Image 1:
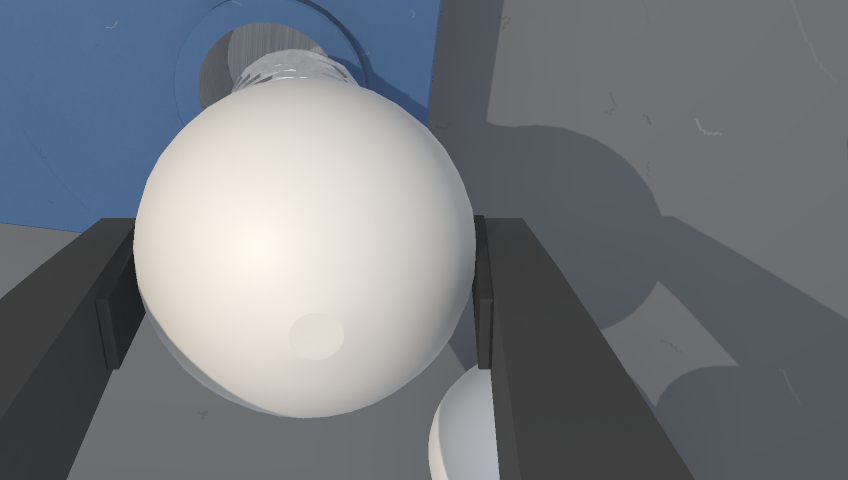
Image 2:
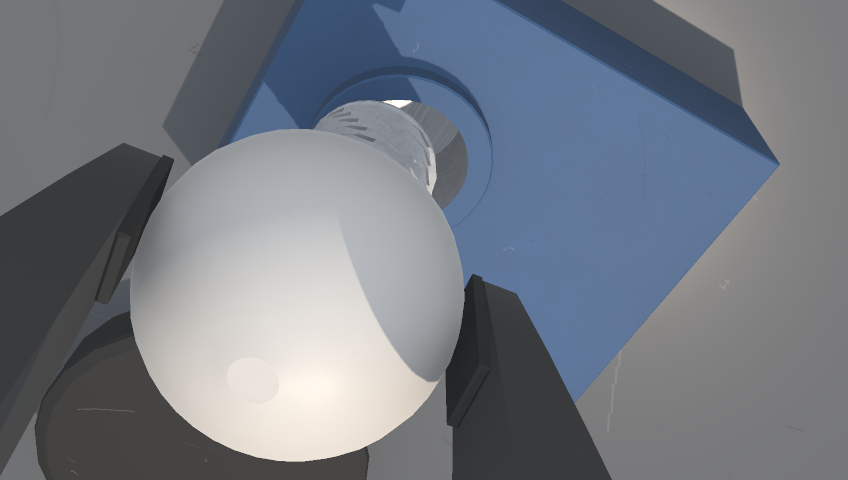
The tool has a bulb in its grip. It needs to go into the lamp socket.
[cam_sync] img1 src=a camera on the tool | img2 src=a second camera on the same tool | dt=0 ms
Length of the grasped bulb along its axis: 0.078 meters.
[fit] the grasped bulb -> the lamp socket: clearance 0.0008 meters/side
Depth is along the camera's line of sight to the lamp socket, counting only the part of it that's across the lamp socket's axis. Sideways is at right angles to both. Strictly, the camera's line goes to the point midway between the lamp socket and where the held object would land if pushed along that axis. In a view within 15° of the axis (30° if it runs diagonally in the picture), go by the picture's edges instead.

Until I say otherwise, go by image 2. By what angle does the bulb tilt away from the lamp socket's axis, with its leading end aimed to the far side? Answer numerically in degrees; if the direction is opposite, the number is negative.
7
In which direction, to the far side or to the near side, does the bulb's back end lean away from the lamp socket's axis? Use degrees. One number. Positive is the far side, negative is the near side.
-7
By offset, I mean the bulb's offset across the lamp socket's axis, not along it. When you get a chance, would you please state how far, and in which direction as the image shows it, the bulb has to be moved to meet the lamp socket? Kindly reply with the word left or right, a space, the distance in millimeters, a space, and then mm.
right 5.3 mm
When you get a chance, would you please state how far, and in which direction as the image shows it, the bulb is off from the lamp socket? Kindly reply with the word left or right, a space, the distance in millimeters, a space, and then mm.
left 5.3 mm
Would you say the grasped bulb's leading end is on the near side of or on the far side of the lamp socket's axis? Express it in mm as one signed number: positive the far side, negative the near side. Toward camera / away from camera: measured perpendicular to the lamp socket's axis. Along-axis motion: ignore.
-3.6
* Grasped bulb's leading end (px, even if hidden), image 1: [296, 112]
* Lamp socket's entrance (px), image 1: [269, 93]
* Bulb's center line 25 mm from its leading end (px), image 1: [300, 164]
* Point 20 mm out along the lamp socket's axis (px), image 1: [248, 124]
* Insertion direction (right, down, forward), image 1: [0.04, -0.40, 0.92]
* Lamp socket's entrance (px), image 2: [399, 163]
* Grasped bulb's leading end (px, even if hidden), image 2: [372, 161]
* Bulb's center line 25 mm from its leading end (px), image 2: [344, 212]
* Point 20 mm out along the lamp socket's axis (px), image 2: [397, 214]
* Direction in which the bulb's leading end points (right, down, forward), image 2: [0.14, -0.41, 0.90]
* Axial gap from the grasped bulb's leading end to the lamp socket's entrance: 7.0 mm
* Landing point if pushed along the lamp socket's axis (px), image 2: [373, 145]
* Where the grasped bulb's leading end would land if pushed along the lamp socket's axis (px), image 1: [301, 102]
